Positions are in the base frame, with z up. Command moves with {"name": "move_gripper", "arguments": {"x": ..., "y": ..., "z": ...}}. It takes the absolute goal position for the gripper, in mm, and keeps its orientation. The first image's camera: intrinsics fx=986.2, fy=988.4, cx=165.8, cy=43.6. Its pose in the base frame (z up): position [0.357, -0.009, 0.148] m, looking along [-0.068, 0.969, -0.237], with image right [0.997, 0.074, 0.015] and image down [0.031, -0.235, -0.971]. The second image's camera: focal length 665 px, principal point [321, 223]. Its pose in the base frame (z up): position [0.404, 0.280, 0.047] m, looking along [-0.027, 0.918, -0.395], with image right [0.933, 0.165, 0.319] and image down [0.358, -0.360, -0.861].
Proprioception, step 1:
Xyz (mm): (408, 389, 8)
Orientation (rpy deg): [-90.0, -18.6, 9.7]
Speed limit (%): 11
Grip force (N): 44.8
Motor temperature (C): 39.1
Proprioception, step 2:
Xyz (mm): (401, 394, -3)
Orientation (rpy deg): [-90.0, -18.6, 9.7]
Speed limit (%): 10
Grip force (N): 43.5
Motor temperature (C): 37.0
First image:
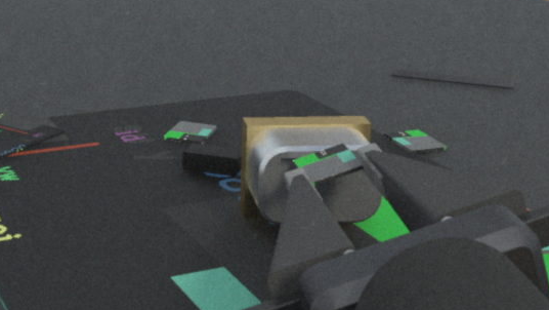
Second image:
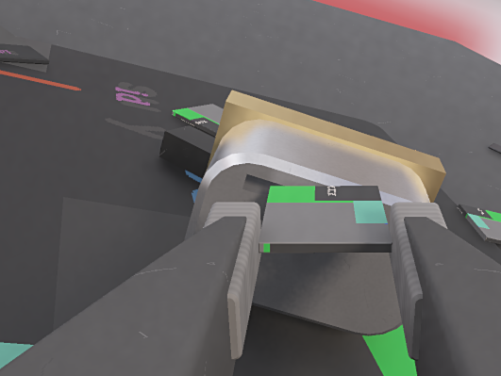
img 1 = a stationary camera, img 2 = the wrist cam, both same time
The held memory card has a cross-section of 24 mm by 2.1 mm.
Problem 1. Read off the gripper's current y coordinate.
394 mm
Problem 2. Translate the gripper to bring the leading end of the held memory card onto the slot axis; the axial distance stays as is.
{"name": "move_gripper", "arguments": {"x": 396, "y": 393, "z": -7}}
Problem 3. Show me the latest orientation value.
[-90.0, -18.6, 9.7]
